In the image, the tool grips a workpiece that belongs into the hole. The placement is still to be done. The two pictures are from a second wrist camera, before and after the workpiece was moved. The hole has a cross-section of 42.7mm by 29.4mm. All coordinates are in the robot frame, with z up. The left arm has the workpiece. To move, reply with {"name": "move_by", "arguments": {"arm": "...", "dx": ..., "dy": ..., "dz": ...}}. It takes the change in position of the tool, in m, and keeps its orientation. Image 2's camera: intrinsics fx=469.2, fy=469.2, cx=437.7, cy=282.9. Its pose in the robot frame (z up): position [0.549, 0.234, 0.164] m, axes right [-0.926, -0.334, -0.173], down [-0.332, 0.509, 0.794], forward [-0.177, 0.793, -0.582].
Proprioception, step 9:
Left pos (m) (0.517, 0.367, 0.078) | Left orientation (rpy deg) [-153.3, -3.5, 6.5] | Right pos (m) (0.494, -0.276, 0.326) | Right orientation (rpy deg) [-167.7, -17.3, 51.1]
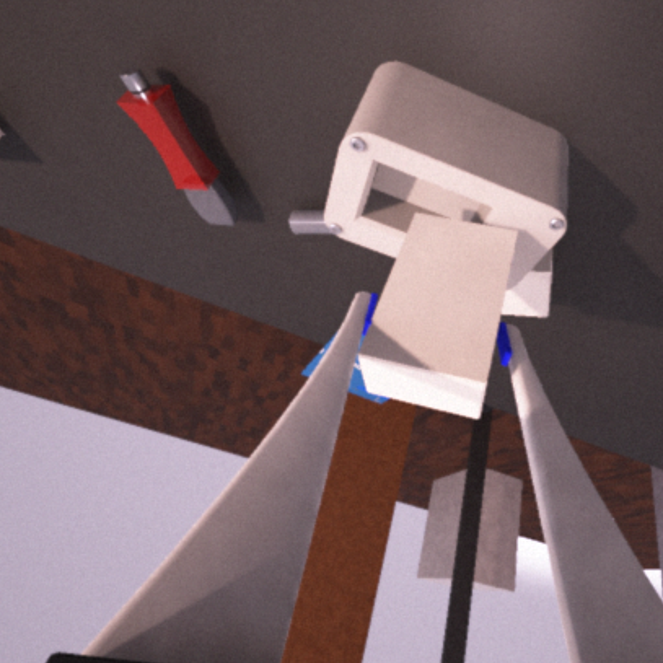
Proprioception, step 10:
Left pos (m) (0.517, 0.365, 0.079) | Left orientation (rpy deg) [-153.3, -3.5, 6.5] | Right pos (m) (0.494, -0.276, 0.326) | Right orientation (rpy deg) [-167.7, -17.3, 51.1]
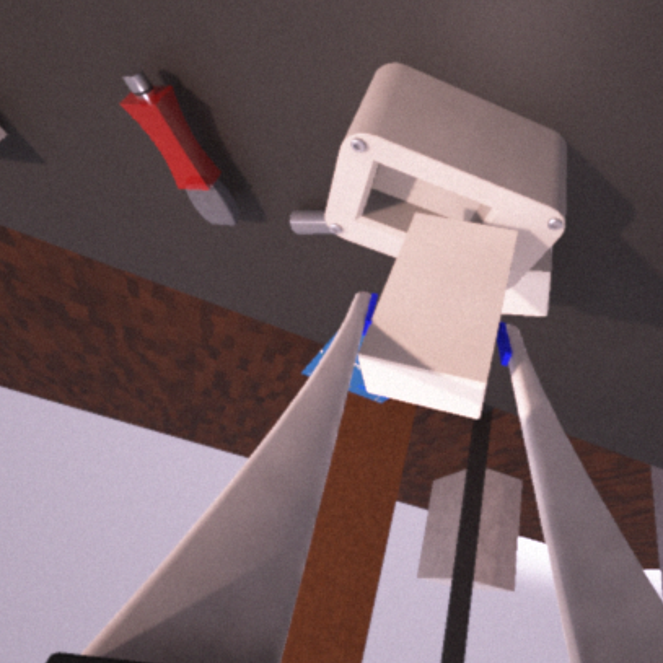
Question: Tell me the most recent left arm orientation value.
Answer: [-153.3, -3.5, 6.5]
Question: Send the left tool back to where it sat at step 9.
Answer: {"name": "move_by", "arguments": {"arm": "left", "dx": 0.000, "dy": 0.002, "dz": -0.001}}
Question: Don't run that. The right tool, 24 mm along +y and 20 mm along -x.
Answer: {"name": "move_by", "arguments": {"arm": "right", "dx": -0.020, "dy": 0.024, "dz": 0.000}}
